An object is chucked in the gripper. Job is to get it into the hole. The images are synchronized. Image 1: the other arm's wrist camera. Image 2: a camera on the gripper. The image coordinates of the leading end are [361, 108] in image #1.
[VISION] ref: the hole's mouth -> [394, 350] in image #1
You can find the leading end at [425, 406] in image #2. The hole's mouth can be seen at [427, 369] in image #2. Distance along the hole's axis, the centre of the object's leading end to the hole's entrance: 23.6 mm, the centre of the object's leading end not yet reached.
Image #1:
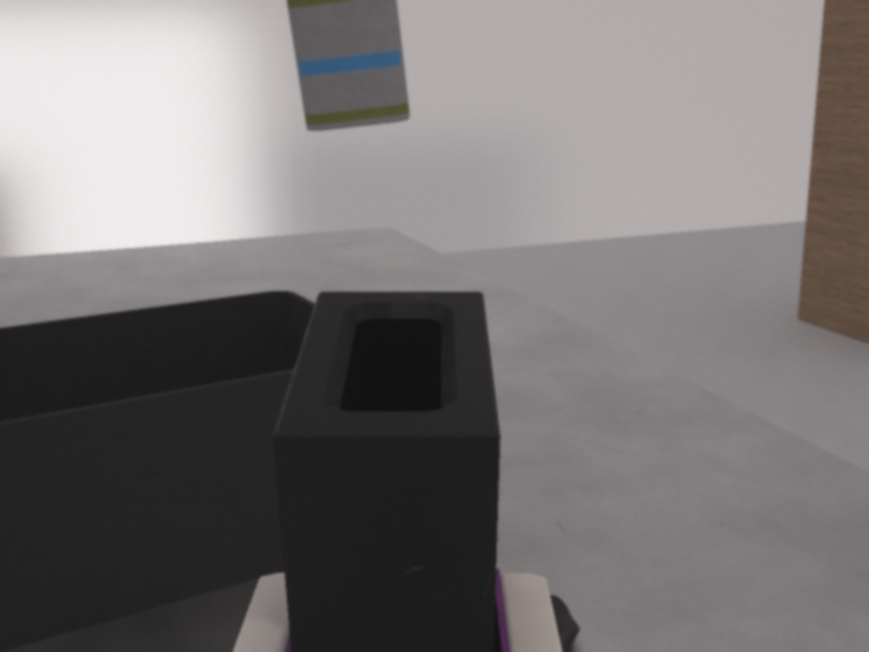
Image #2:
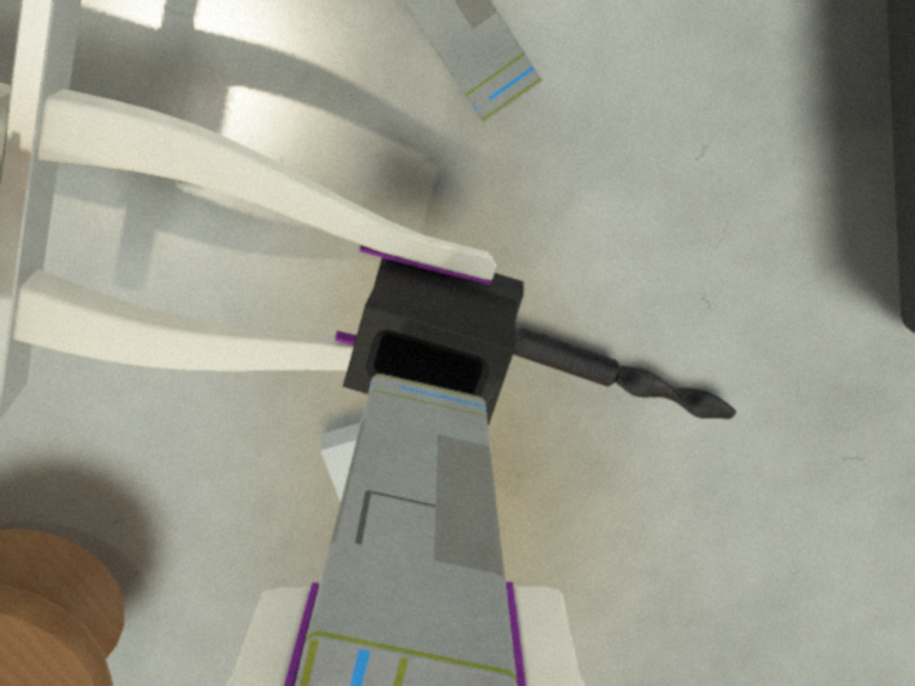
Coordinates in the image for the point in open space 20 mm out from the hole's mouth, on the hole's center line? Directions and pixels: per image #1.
[390, 151]
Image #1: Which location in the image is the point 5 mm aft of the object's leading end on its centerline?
[354, 51]
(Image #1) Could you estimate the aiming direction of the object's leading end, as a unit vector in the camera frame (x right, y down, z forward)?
[0.10, 0.92, 0.37]
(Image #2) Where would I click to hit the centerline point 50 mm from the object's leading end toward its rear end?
[416, 530]
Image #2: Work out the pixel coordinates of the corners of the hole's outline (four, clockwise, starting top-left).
[381, 333], [484, 364], [471, 403], [370, 373]
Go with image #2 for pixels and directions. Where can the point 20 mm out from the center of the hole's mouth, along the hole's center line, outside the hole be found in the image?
[417, 408]
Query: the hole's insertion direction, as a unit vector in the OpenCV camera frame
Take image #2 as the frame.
[0.06, -0.35, 0.93]
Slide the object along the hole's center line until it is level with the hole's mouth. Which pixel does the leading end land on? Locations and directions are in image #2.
[436, 360]
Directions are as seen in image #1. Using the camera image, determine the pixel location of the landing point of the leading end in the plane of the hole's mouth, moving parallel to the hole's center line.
[369, 344]
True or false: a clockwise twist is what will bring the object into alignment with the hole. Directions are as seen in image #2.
True
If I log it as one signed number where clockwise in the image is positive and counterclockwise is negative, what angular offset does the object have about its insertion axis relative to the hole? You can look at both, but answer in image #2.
-3°
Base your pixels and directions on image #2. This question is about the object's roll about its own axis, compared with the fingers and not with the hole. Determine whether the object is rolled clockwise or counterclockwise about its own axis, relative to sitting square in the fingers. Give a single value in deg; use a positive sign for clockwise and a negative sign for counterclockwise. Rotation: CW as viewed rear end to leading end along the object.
+14
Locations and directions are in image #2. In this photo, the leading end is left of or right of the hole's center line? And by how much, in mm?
Right, 1.3 mm
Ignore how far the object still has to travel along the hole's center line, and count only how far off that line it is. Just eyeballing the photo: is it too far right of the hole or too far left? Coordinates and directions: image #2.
It's too far right.
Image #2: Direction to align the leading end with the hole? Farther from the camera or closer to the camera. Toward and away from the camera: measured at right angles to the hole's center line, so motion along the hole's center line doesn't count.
Farther
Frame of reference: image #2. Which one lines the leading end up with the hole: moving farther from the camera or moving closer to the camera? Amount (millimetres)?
Farther, 2.5 mm
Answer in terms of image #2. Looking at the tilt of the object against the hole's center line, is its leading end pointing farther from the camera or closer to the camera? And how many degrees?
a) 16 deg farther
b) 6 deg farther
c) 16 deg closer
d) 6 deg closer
b
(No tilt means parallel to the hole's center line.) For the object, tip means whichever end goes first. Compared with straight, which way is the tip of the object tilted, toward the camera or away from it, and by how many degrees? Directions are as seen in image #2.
Away from the camera, 6°
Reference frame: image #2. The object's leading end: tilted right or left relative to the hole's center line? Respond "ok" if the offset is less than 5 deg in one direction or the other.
ok
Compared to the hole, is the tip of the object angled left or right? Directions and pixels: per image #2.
Left.
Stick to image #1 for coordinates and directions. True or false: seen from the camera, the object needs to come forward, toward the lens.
True
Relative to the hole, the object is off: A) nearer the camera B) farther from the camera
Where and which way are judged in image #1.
B
